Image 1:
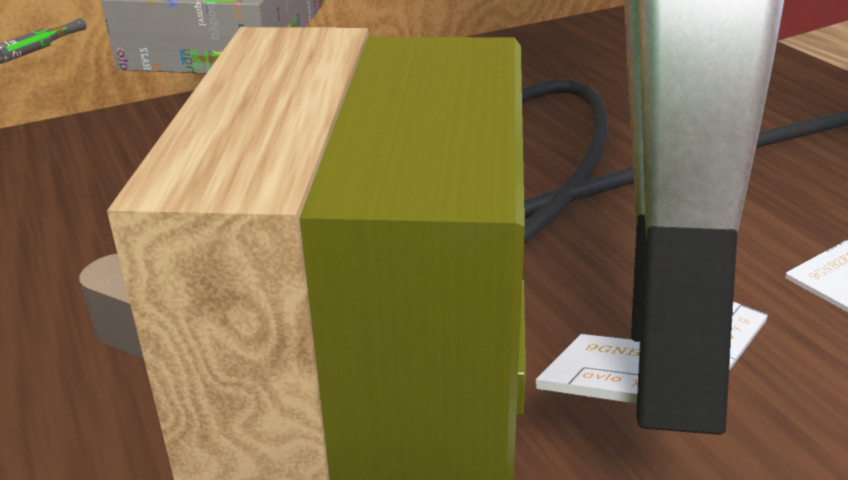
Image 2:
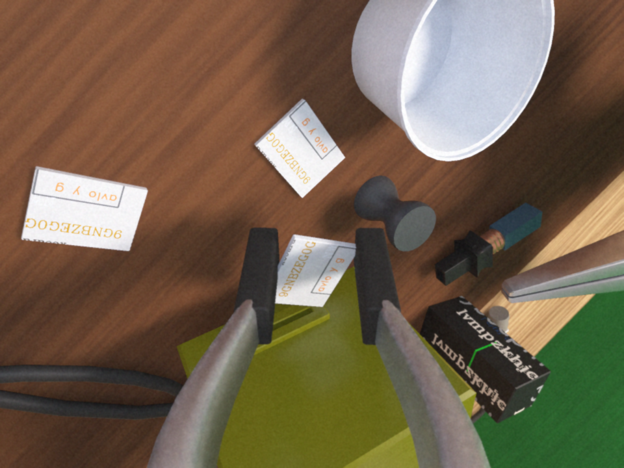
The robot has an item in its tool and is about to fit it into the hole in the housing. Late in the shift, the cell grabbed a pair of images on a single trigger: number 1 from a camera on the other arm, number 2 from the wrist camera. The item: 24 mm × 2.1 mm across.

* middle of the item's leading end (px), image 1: (559, 359)
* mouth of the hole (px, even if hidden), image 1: (523, 343)
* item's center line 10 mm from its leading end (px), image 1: (602, 365)
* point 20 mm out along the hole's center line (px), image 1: (614, 346)
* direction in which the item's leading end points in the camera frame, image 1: [-0.84, -0.05, 0.54]
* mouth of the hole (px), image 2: (283, 322)
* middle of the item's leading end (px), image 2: (292, 302)
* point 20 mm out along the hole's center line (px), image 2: (274, 284)
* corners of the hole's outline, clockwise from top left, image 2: (252, 334), (310, 306), (313, 311), (254, 338)
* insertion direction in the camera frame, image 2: [0.10, 0.79, 0.61]
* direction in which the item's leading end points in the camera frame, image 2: [-0.38, 0.72, 0.58]
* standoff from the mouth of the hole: 8 mm
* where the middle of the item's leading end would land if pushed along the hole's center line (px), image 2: (295, 316)
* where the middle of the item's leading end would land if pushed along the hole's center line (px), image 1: (524, 358)

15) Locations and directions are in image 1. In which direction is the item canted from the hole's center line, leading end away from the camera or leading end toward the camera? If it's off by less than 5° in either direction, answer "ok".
away

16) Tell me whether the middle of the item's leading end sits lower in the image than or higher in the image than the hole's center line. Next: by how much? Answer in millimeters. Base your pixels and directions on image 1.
3 mm lower

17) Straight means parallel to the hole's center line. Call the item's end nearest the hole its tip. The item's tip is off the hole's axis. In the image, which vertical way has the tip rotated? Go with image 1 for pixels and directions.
Up

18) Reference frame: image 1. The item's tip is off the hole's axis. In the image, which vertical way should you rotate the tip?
Down

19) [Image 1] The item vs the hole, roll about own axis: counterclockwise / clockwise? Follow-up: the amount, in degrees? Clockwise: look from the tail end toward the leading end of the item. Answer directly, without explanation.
14° clockwise

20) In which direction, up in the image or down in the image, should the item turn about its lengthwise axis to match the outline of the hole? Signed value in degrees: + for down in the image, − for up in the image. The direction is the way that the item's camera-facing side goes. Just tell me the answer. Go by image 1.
14

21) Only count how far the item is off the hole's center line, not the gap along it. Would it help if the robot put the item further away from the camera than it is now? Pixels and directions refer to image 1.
Yes

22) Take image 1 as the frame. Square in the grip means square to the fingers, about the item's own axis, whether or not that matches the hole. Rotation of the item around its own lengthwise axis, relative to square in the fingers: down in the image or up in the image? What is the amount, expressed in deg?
14° down
